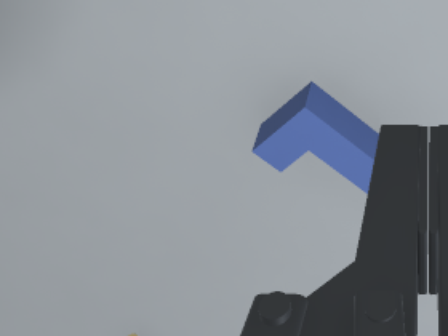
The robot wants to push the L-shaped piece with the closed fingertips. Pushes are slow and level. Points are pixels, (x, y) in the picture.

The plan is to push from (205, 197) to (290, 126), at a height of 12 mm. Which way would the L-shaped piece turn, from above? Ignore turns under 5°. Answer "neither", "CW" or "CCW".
CW
